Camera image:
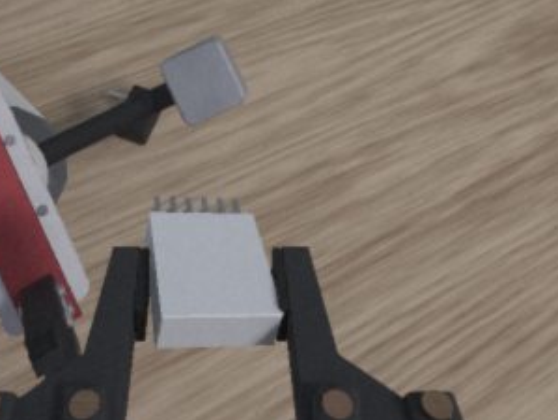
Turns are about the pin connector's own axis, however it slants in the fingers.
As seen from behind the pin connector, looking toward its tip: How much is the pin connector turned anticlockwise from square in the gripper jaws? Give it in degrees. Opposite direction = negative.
-10
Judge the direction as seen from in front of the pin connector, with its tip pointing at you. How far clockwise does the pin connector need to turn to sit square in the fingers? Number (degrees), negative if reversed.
10
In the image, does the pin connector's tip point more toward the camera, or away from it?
away
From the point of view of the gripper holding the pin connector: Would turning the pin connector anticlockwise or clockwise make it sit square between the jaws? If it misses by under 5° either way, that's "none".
anticlockwise
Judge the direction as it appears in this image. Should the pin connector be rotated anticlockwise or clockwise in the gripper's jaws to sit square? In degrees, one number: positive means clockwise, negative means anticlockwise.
-10
